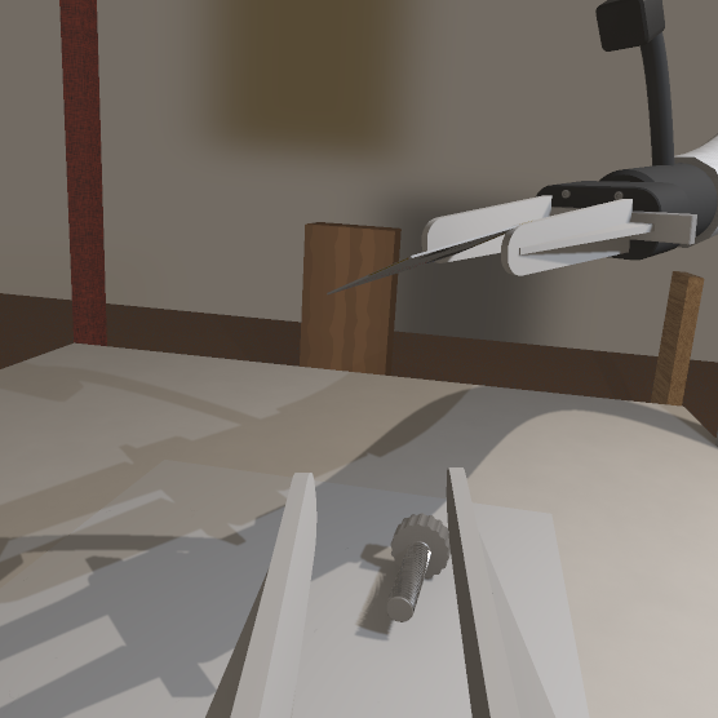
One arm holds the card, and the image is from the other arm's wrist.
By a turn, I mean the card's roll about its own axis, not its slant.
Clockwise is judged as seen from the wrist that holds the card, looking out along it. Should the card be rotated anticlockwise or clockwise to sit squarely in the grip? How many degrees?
anticlockwise, 23°
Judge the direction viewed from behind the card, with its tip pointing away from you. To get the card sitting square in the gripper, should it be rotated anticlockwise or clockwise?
anticlockwise
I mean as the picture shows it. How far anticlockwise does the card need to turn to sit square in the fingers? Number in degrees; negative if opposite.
-23
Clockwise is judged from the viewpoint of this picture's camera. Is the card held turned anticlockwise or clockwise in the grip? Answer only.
anticlockwise
